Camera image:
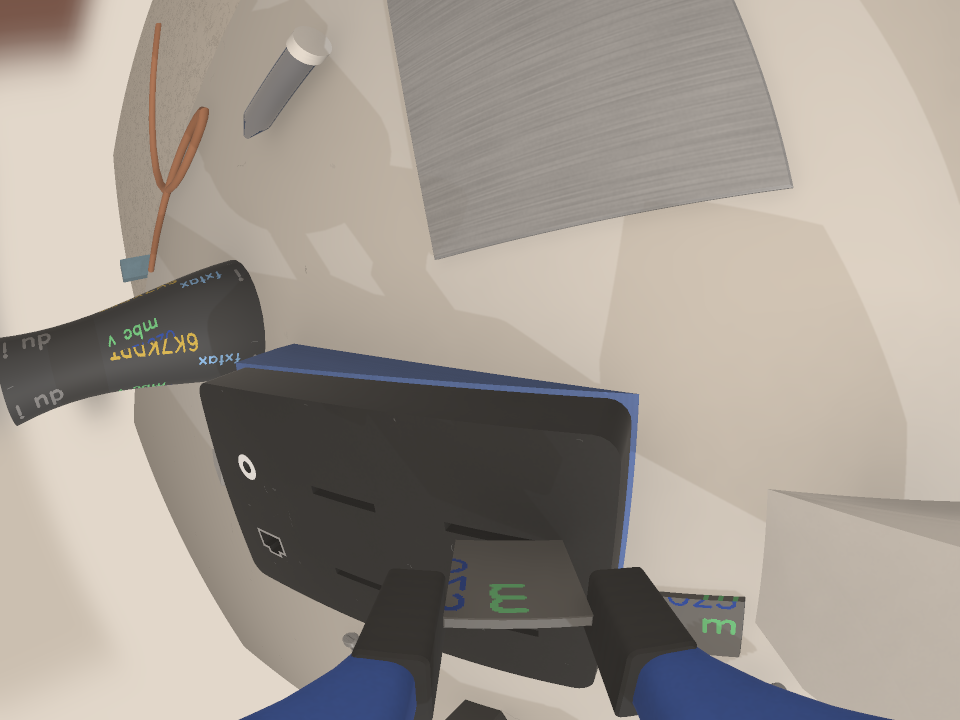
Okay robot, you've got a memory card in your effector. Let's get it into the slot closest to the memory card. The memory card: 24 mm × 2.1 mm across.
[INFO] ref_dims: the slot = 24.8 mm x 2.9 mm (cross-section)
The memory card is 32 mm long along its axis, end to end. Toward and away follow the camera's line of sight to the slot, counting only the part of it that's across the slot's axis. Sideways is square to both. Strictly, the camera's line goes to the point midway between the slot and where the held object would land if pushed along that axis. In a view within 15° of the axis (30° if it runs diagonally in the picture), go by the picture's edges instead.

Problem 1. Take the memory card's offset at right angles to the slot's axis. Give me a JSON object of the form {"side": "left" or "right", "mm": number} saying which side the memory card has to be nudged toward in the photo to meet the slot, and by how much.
{"side": "left", "mm": 4.9}
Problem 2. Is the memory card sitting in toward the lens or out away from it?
in
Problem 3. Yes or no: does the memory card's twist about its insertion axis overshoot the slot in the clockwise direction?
Yes
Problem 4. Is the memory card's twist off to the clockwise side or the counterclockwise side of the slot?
clockwise
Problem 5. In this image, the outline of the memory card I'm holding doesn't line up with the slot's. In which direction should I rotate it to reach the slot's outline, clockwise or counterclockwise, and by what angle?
Counterclockwise, 2°.
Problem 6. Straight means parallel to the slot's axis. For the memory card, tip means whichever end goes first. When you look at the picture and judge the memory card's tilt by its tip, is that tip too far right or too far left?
The tip is too far left.
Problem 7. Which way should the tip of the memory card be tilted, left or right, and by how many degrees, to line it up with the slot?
Right, 14 degrees
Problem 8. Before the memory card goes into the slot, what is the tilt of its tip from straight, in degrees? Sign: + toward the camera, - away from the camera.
-25°
